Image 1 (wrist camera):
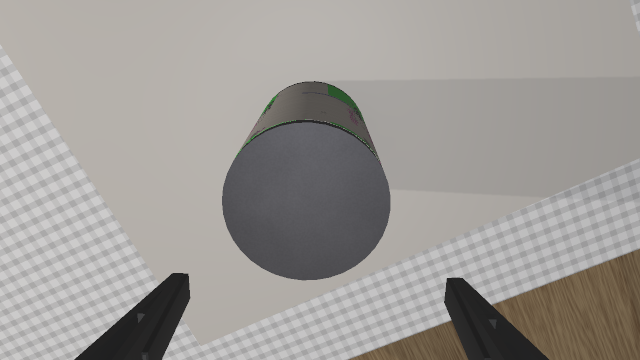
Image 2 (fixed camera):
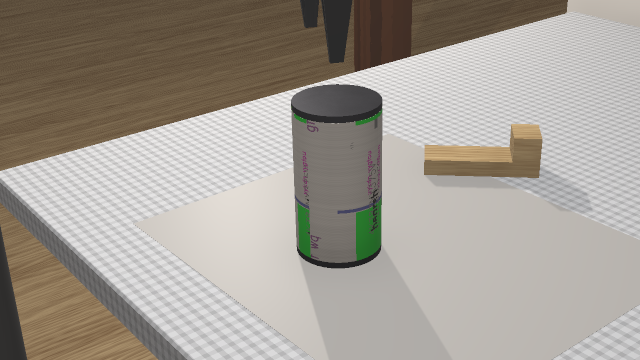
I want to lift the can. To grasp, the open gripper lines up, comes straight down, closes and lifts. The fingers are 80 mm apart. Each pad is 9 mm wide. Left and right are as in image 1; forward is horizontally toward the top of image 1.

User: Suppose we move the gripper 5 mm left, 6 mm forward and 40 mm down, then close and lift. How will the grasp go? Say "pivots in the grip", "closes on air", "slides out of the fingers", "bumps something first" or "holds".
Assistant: closes on air

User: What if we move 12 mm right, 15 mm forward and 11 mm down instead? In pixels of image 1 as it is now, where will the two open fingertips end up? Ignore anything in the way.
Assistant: (232, 229) and (478, 233)

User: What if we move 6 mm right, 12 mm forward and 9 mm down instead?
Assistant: (210, 238) and (458, 242)
